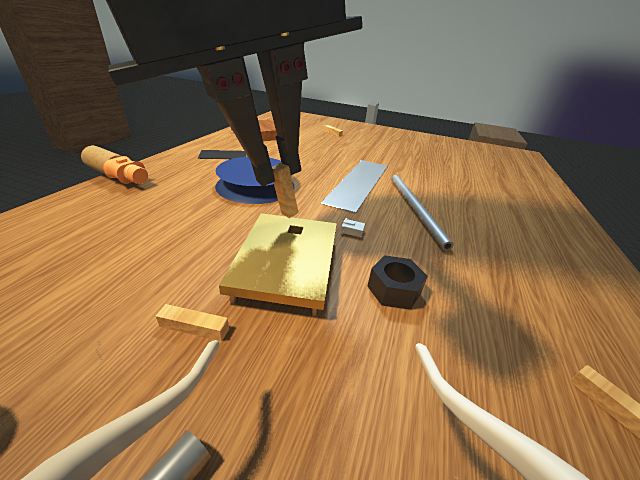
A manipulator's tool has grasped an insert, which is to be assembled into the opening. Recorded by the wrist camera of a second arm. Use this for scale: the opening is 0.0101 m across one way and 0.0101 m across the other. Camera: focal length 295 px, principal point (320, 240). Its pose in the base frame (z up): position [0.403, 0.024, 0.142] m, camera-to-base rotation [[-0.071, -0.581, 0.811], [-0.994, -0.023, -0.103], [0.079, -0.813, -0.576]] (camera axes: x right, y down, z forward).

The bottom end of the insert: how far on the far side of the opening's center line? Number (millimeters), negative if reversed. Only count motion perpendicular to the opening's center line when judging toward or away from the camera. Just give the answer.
1.2
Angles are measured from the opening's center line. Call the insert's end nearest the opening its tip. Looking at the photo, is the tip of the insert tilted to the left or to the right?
To the right.
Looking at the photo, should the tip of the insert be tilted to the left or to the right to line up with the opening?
To the left.
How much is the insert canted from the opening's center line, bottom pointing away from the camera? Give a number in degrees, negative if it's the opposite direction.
5
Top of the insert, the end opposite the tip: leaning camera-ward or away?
Camera-ward
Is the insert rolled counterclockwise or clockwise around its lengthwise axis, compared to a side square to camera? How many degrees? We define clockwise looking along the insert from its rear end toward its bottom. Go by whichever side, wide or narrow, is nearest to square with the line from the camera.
Can't tell exactly from this view: somewhere between 25° counterclockwise and 61° counterclockwise. A closer look or another angle would help.
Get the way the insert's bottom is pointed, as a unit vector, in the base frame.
[0.08, -0.21, -0.97]
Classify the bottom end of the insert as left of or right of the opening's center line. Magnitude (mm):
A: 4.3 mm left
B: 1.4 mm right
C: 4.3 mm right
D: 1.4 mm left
A
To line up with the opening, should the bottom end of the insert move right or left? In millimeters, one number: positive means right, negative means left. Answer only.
4.3
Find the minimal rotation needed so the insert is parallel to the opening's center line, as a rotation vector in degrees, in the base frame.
[12, 4, 0]
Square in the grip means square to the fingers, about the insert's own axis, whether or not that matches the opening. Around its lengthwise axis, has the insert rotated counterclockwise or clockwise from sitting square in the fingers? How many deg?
Hard to tell from this view: probably between 2° clockwise and 34° counterclockwise. A closer look or another angle would help.
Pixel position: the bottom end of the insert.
(290, 213)
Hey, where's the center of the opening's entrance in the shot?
(295, 229)
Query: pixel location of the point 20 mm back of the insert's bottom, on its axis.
(284, 190)
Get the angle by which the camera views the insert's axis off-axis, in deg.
56
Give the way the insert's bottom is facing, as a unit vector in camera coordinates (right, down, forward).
[0.13, 0.75, 0.64]
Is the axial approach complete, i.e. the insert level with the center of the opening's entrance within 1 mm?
no
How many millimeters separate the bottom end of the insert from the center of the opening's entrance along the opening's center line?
13.1 mm
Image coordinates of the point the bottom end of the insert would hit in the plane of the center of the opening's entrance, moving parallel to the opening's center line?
(289, 228)
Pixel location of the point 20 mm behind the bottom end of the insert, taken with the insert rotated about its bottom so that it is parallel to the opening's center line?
(290, 189)
